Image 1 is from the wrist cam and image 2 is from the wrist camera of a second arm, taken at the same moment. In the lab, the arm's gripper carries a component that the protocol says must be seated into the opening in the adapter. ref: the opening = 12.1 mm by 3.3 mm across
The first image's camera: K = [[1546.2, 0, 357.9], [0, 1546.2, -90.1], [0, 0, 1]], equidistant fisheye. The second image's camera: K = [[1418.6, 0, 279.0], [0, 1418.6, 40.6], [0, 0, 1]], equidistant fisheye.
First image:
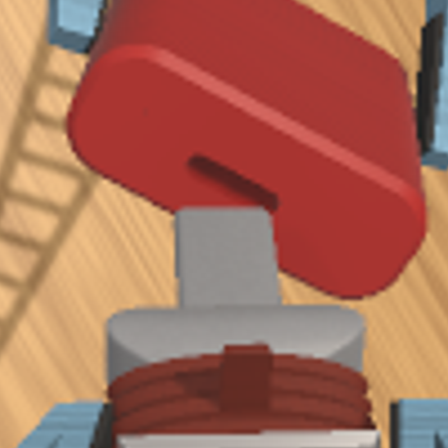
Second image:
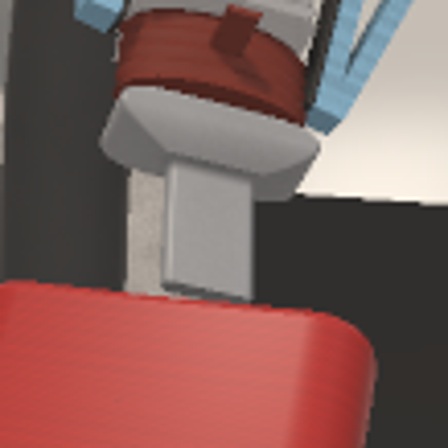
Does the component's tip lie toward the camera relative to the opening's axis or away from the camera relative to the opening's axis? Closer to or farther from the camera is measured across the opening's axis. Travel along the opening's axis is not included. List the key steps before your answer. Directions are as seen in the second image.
The second image: leading end at (205, 294), opening at (190, 336)
The first image: leading end at (221, 215), opening at (232, 185)
Let g be the gap along the axis, d the offset away from the second image's camera, and s the offset to the right in the second image
s ≈ 0.6 mm
In the second image it looks 5.1 mm out along the axis: 0.9 g - 0.43 d = 5.1
In the first image it looks 3.6 mm out along the axis: 0.44 g + 0.89 d - 0.11 s = 3.6
Solving: g = 6.2 mm, d = 1.1 mm
Answer: away
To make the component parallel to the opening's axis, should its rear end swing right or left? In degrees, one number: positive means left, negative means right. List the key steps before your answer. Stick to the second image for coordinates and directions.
Leading end at (205, 294)
30 mm back along its center line: (211, 104)
If it were straight, that would be at (254, 86)
The difference has a component of 37.2 px left
At about 7.9 px/mm, that's 37.2 / 7.9 = 4.7 mm
Its rear end leans asin(4.7 / 30) = 9° that way, so its leading end points right
Answer: -9
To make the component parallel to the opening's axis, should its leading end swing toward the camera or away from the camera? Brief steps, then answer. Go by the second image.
Leading end at (205, 294)
30 mm back along its center line: (211, 104)
If it were straight, that would be at (254, 86)
The difference has a component of 22.8 px away from the camera
At about 4.54 px/mm, that's 22.8 / 4.54 = 5.0 mm
Its rear end leans asin(5.0 / 30) = 10° that way, so its leading end points toward the camera
Answer: away
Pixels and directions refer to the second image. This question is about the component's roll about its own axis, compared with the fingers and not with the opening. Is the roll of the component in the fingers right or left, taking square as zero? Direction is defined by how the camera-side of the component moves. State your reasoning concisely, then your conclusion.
Across its leading end, its midline runs from (162, 285) to (248, 304)
Square in the fingers, that would run from (164, 282) to (246, 306)
So it's rolled about 7° left
Answer: left
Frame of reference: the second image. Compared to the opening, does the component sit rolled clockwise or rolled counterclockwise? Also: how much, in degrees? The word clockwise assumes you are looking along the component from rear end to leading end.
counterclockwise, 28°
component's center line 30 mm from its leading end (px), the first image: (239, 405)
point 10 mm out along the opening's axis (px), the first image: (227, 224)
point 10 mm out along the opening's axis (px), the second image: (208, 260)
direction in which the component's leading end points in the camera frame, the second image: [0.01, 0.69, -0.72]
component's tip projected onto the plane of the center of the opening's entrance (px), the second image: (194, 341)
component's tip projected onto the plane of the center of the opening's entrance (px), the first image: (225, 191)
